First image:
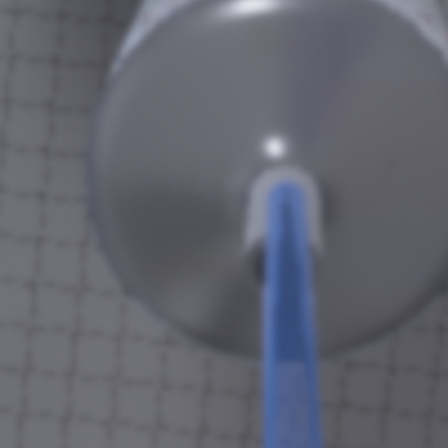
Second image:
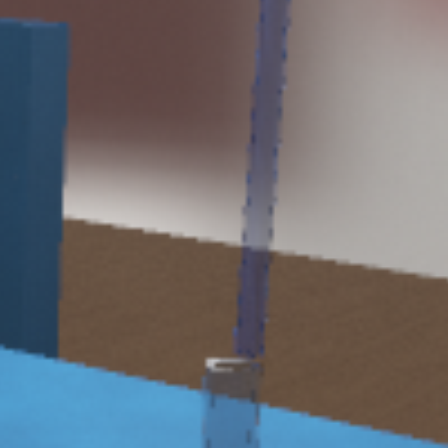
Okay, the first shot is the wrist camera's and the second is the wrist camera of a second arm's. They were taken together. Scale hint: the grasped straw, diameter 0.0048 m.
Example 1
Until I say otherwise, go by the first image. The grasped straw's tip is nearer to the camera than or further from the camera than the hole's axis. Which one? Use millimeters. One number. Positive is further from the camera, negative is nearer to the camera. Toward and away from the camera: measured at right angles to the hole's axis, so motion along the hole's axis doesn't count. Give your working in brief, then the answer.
The first image: tip at (286, 201), hole at (282, 267)
The second image: tip at (248, 353), hole at (233, 365)
Let g be the gap along the axis, d the offset away from the first image's camera, and s the offset to the right in the first image
s ≈ 0.2 mm
In the first image it looks -7.8 mm out along the axis: 0.29 g + 0.96 d = -7.8
In the second image it looks 2.1 mm out along the axis: 0.97 g - 0.24 d - 0.07 s = 2.1
Solving: g = 0.2 mm, d = -8.2 mm
=> -8.2
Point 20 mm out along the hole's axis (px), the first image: (280, 320)
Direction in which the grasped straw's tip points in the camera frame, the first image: [-0.02, -0.19, 0.98]
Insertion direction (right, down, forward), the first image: [0.00, -0.19, 0.98]
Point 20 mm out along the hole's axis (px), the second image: (240, 244)
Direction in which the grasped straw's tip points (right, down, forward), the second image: [-0.07, 0.98, 0.17]
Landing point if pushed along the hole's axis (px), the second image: (248, 354)
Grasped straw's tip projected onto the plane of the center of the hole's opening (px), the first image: (286, 200)

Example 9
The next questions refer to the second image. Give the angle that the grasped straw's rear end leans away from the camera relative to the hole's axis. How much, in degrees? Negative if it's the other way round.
0
